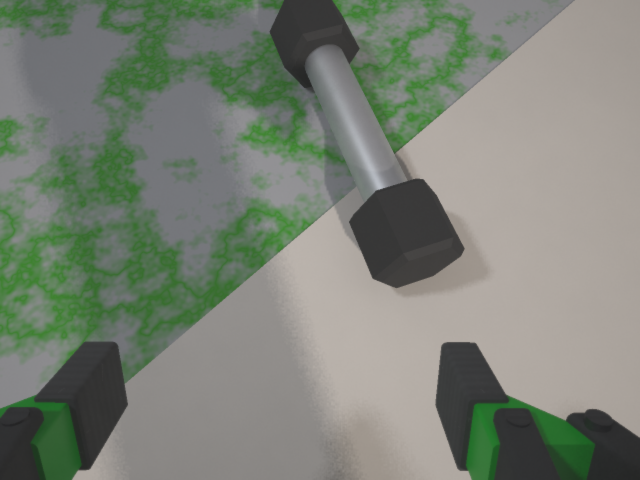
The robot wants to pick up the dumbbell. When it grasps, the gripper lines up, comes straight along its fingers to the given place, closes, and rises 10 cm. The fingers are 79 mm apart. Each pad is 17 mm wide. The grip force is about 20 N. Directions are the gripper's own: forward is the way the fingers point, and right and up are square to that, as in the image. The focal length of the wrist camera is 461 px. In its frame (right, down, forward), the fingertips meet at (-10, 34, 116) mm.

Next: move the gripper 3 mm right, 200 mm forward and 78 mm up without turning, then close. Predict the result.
It swings in the fingers, since they grip too far from its center of mass.

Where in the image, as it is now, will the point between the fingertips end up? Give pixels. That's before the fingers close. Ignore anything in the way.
(309, 63)

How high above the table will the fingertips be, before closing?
11 mm

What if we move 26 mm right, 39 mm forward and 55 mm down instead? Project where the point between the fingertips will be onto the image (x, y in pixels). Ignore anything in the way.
(362, 435)

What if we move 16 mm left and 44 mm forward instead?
(245, 296)

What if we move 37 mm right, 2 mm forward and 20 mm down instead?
(420, 433)

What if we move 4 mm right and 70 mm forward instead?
(305, 266)

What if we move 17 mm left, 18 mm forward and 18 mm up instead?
(224, 280)

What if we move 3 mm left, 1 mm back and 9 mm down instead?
(271, 406)

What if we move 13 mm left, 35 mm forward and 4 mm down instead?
(250, 318)

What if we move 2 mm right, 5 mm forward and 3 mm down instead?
(288, 373)
